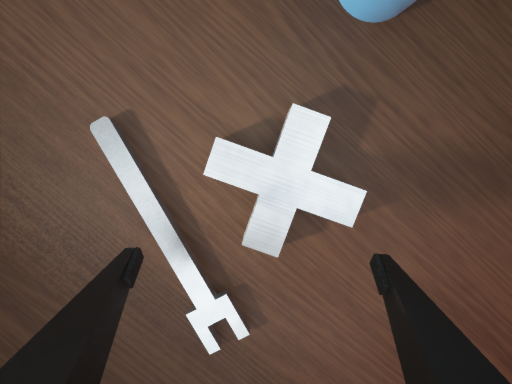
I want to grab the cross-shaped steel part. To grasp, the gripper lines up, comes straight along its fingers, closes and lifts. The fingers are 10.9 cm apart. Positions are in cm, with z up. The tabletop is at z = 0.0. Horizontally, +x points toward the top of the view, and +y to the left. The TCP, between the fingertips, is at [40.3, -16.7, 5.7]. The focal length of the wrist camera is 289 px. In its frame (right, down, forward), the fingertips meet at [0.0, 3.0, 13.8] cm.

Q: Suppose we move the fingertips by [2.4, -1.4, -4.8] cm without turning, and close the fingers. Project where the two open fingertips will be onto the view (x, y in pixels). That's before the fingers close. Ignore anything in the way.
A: [193, 190] and [365, 194]

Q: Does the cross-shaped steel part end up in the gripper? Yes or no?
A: Yes

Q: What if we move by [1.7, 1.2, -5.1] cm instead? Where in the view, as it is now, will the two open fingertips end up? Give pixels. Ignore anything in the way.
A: [154, 201] and [323, 205]

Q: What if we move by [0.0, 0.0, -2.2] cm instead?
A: [158, 238] and [355, 243]

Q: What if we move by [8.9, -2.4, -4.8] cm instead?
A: [207, 84] and [387, 88]

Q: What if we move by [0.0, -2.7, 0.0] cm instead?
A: [199, 252] and [428, 258]

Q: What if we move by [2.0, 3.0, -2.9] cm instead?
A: [108, 201] and [300, 206]

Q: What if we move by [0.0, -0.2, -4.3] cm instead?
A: [172, 229] and [347, 234]

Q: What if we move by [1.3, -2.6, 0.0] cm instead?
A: [195, 225] and [427, 231]

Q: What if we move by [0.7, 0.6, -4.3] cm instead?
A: [159, 218] and [334, 222]
